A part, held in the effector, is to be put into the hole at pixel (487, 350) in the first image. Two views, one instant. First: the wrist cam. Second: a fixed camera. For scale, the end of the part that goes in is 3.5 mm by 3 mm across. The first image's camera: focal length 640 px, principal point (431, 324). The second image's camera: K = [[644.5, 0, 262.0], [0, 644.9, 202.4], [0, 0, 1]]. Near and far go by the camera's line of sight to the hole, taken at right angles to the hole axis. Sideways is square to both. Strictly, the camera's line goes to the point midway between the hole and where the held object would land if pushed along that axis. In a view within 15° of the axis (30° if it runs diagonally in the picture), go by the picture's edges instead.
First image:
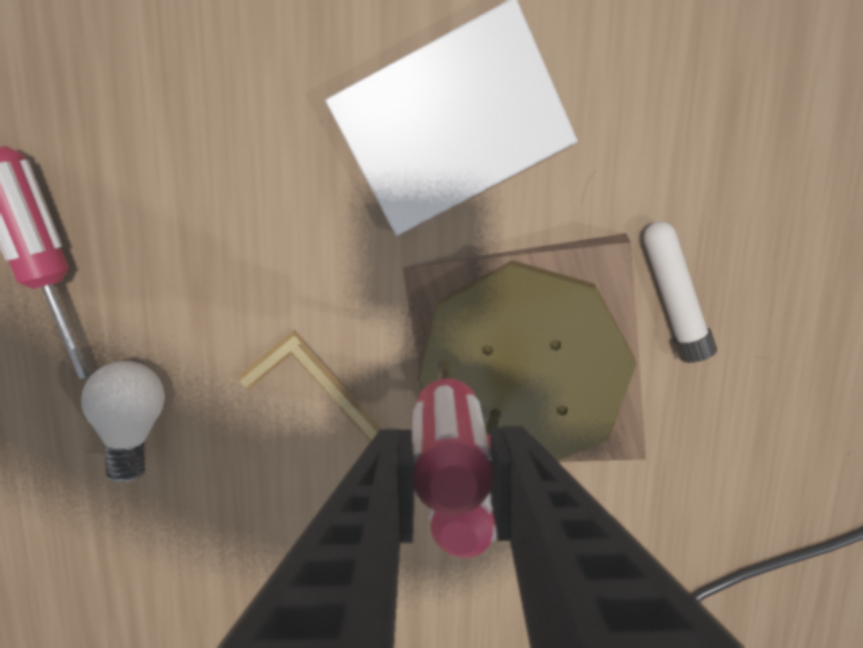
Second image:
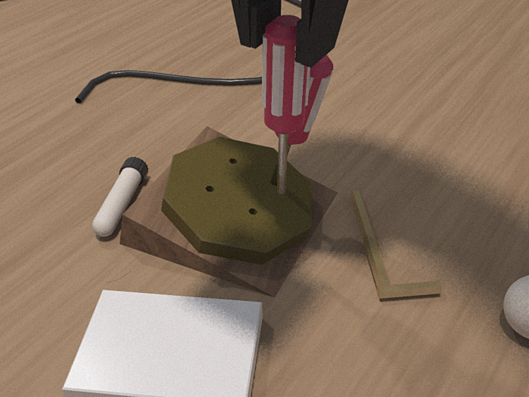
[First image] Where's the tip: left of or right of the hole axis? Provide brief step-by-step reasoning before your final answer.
Tip at (443, 364), hole at (487, 350)
Gap along the axis ≈ 21.2 mm
Pushed straight in, it lands at (456, 342)
Its miss has a component of 30.8 px left
Scale that way ≈ 3.18 px/mm
Offset = 30.8 / 3.18 = 9.7 mm
So: left
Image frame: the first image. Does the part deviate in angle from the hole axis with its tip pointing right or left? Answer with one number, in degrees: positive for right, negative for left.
-10
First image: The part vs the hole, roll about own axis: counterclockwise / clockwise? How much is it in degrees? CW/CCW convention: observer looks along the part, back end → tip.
Can't tell exactly from this view: somewhere between 17° clockwise and 14° counterclockwise. I'd look again from closer, or from another side.
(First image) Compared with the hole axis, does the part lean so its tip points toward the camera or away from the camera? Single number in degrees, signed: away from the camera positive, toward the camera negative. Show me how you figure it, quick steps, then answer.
Tip at (443, 364)
50 mm back along its center line: (449, 436)
If it were straight, that would be at (397, 443)
The difference has a component of 28.0 px toward the camera
At about 4.18 px/mm, that's 28.0 / 4.18 = 6.7 mm
Its back end leans asin(6.7 / 50) = 8° that way, so its tip points away from the camera
So: 8
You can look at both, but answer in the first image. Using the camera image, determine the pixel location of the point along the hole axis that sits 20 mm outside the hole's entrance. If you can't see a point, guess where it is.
(478, 372)
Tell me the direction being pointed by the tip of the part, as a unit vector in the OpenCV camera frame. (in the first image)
[-0.01, -0.24, 0.97]
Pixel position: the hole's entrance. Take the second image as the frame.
(252, 211)
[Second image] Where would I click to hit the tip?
(281, 192)
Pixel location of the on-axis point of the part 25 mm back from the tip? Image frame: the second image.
(283, 140)
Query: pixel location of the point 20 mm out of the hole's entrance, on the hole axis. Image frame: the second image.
(263, 178)
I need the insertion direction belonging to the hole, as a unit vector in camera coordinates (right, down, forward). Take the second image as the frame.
[-0.22, 0.66, 0.71]
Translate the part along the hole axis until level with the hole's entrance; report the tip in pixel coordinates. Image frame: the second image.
(268, 226)
